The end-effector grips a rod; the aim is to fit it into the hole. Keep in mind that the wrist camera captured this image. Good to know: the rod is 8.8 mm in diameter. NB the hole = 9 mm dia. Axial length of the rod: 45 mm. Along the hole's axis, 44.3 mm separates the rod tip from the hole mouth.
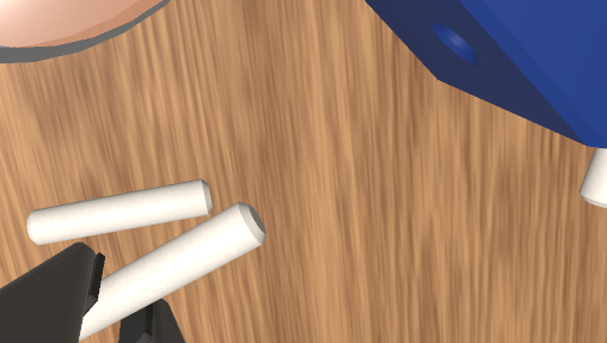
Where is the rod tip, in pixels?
(257, 219)

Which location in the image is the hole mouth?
(454, 43)

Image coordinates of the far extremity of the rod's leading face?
(259, 216)

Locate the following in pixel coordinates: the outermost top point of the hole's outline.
(434, 24)

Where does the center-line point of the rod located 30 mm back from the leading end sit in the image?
(125, 291)

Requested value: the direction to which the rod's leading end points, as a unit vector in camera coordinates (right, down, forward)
[0.81, -0.51, -0.28]

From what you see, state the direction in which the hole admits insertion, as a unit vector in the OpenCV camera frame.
[0.69, -0.69, -0.24]

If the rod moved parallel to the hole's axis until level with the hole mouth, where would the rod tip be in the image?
(455, 41)

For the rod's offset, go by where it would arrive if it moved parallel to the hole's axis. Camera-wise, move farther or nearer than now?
Farther

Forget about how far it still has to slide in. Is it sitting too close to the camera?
Yes

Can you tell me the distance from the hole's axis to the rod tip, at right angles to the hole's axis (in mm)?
1.3 mm
